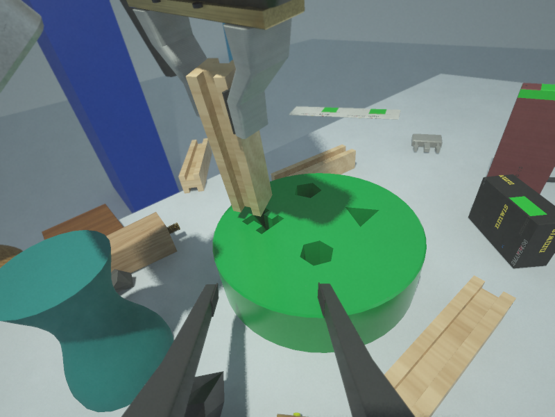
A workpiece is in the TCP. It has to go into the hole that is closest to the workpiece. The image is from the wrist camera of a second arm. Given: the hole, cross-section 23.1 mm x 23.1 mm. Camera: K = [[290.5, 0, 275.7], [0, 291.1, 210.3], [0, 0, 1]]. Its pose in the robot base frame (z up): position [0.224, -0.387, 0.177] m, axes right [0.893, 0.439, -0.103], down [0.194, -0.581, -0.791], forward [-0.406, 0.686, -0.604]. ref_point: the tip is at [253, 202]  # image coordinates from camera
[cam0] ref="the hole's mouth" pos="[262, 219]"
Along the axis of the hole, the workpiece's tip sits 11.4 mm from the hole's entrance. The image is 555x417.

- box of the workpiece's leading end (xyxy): [233, 190, 271, 215]
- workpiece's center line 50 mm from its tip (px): [238, 148]
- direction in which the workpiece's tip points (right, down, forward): [0.13, 0.67, 0.73]
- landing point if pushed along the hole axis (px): [255, 214]
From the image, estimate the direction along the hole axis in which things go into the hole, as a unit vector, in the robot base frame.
[0.00, 0.00, -1.00]
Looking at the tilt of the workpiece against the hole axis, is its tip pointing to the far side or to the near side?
far side
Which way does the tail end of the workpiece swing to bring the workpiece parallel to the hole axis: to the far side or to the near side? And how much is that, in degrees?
far side, 9°
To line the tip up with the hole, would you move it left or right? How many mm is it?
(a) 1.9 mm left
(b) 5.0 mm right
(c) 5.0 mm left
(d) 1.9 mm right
b
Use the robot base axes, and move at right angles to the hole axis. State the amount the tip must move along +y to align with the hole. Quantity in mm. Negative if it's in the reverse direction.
-4.0
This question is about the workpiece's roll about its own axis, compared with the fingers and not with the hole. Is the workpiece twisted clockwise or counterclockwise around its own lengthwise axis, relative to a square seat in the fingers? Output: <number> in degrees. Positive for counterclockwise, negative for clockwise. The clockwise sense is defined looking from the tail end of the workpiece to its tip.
+24
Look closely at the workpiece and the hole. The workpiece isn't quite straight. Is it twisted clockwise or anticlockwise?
anticlockwise
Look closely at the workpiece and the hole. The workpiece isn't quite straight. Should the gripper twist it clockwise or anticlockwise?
clockwise
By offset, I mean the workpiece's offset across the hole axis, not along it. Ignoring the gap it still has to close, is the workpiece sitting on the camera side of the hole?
No
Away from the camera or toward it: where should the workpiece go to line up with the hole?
Toward it
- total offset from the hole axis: 9.8 mm
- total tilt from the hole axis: 10°
